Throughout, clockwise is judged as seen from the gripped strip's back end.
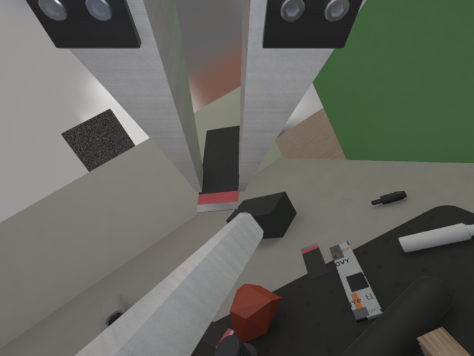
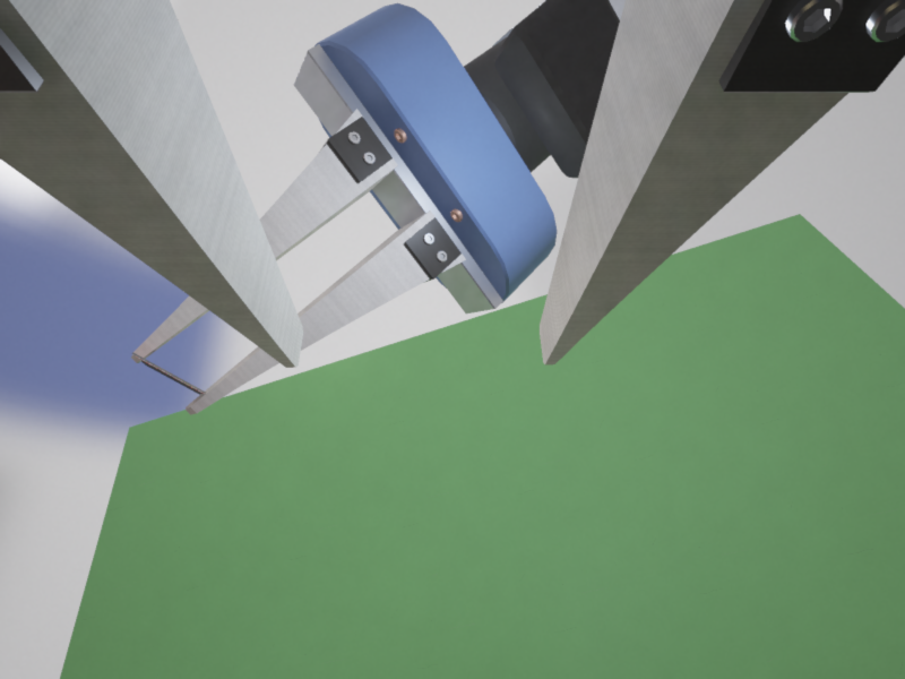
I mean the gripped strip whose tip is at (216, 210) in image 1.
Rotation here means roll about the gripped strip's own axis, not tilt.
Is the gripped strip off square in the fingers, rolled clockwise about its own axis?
Yes

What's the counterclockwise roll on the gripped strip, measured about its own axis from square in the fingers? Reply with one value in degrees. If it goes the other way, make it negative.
-15.4
